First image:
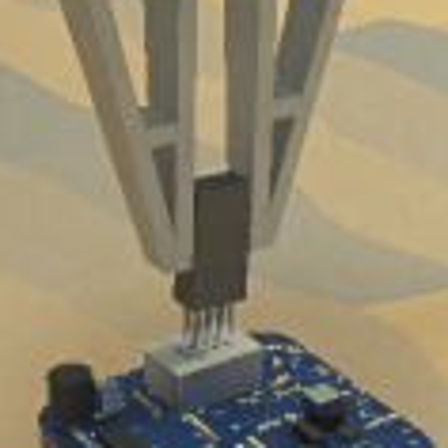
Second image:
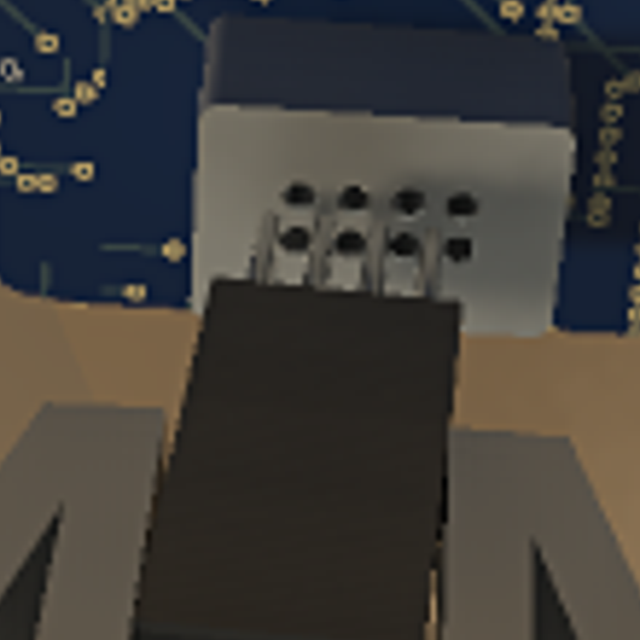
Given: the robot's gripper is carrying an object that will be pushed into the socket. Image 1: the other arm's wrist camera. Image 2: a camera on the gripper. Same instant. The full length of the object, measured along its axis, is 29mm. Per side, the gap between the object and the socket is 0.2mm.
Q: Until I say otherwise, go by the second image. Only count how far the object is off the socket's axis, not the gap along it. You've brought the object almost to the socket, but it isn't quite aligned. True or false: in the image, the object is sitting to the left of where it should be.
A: True
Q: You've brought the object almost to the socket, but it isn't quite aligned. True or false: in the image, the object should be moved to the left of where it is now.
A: False
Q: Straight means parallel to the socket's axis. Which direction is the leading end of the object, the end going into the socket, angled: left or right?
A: right
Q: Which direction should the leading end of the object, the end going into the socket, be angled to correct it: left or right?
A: left
